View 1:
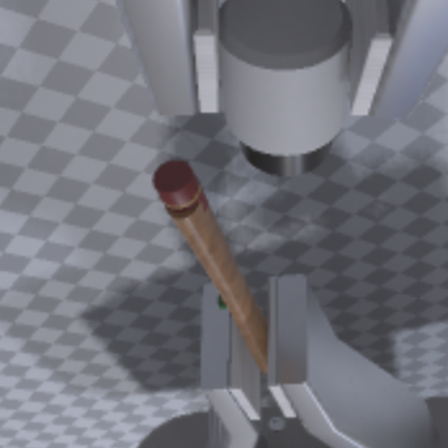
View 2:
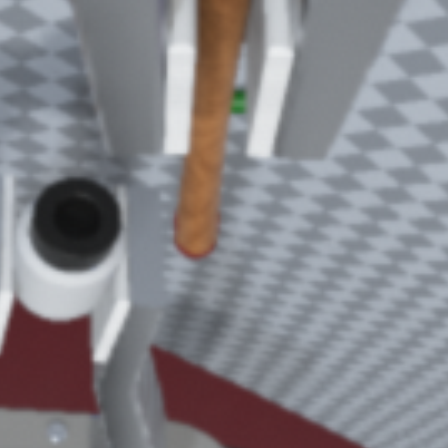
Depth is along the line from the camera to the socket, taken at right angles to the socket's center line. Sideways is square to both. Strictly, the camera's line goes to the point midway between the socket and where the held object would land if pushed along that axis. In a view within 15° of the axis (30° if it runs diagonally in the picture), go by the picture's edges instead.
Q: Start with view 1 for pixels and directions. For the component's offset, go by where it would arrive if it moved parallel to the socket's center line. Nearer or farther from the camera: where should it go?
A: farther
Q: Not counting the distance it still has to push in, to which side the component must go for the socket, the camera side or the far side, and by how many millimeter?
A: To the far side, 1.7 mm.
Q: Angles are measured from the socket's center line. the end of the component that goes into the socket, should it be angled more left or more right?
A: right
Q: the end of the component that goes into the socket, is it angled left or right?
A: left
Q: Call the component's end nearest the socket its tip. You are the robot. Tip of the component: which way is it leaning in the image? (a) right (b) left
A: b
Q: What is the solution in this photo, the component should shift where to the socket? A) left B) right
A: B
